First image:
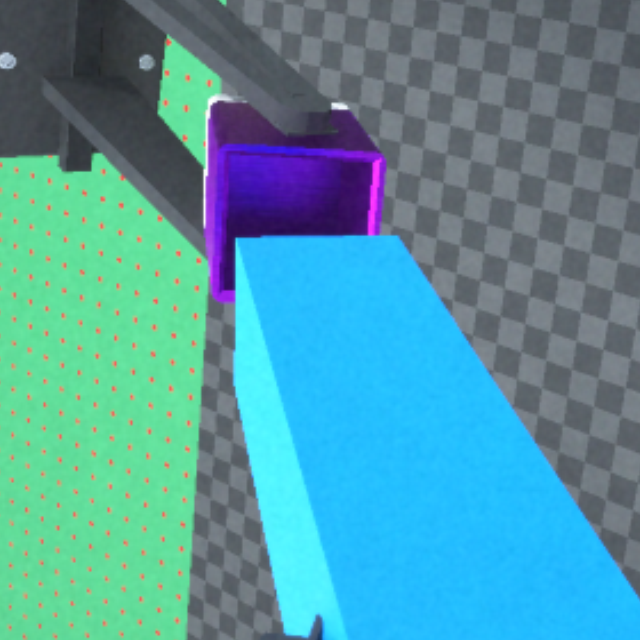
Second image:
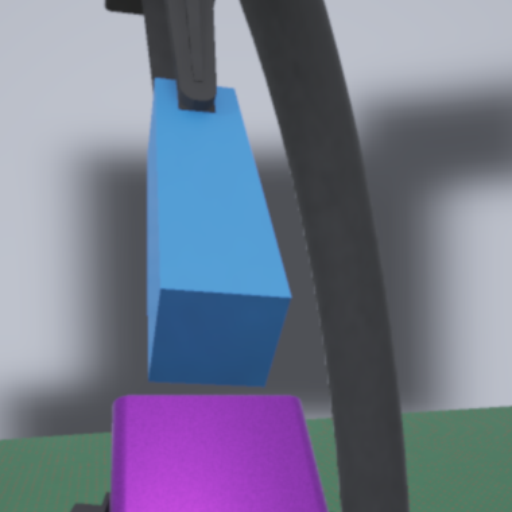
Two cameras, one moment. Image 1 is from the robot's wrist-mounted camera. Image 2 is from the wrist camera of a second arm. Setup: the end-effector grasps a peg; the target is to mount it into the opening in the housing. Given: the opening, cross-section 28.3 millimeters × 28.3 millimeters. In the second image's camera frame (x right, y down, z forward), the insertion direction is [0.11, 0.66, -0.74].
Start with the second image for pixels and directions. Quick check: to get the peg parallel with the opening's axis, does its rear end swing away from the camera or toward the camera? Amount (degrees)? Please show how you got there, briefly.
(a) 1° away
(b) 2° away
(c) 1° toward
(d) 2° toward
Tip at (216, 341)
50 mm back along its center line: (201, 220)
If it were straight, that would be at (199, 215)
The difference has a component of 4.9 px away from the camera
At about 2.94 px/mm, that's 4.9 / 2.94 = 1.7 mm
Its rear end leans asin(1.7 / 50) = 2° that way, so its tip points toward the camera
Final answer: d
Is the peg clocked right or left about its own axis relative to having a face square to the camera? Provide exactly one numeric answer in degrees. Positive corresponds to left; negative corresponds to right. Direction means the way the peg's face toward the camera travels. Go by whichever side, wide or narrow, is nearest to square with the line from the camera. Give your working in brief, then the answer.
Across its tip, its midline runs from (153, 338) to (277, 345)
Square to the camera, that would run from (154, 349) to (278, 333)
So it's rolled about 14° right
Final answer: -14
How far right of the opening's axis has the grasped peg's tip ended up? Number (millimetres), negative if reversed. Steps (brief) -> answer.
Tip at (216, 341), opening at (200, 453)
Gap along the axis ≈ 29.6 mm
Pushed straight in, it lands at (231, 452)
Its miss has a component of 31.0 px right
Scale that way ≈ 5.31 px/mm
Offset = 31.0 / 5.31 = 5.8 mm
Final answer: 5.8
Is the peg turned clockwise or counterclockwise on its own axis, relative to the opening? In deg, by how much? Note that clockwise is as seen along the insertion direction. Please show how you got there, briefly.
Across its tip, its midline runs from (153, 338) to (277, 345)
Matched to the opening, that would run from (153, 339) to (277, 343)
So it's rolled about 2° counterclockwise
Final answer: 2° counterclockwise
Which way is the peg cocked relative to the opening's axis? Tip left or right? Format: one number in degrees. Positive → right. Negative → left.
-1
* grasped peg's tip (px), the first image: (315, 310)
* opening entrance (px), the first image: (299, 227)
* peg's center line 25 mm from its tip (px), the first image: (340, 371)
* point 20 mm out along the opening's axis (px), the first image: (311, 261)
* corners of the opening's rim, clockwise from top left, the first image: (230, 155), (374, 163), (363, 294), (223, 291)
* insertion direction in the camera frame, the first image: [-0.30, -0.35, 0.89]
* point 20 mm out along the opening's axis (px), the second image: (193, 373)
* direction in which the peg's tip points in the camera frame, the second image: [0.10, 0.63, -0.77]
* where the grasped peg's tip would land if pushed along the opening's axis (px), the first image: (297, 255)
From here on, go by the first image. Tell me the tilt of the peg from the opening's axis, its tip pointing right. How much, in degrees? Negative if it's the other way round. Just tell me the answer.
-1
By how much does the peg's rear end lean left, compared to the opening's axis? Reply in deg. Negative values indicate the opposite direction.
-1
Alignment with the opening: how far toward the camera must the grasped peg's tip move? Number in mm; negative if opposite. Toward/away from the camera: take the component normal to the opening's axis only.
5.5
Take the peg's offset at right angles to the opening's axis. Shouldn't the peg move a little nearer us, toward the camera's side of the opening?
Yes
